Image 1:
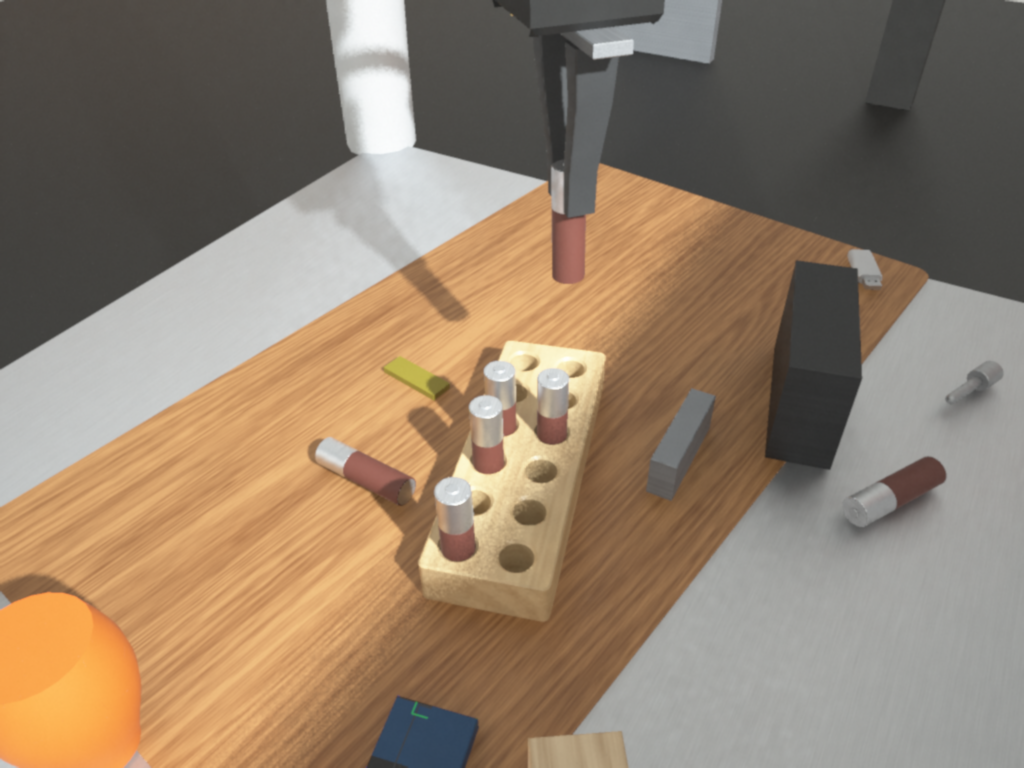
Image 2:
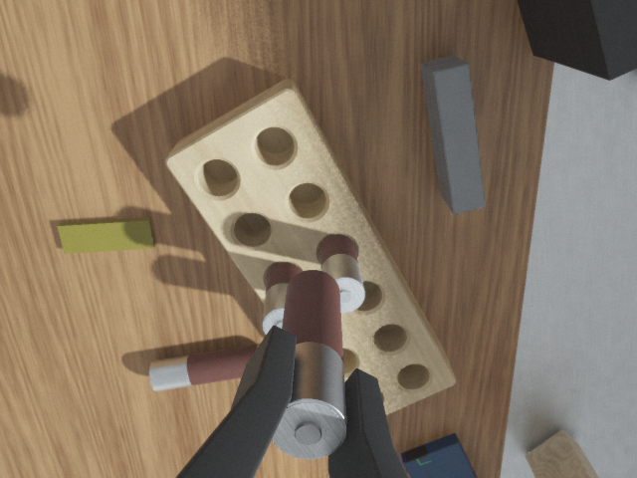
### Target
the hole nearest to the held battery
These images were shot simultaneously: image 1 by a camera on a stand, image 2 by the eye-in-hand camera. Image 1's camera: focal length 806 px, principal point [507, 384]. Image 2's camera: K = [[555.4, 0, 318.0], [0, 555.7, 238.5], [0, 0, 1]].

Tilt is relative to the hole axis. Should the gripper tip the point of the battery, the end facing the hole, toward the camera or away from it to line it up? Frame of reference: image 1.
Away from it
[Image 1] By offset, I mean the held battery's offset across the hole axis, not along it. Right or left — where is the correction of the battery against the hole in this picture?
Left
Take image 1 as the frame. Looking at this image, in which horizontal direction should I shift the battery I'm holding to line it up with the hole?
To the left.
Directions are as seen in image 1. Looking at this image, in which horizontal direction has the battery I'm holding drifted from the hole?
To the right.
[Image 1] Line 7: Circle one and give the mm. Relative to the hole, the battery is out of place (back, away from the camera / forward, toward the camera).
Back, away from the camera, 1.8 mm
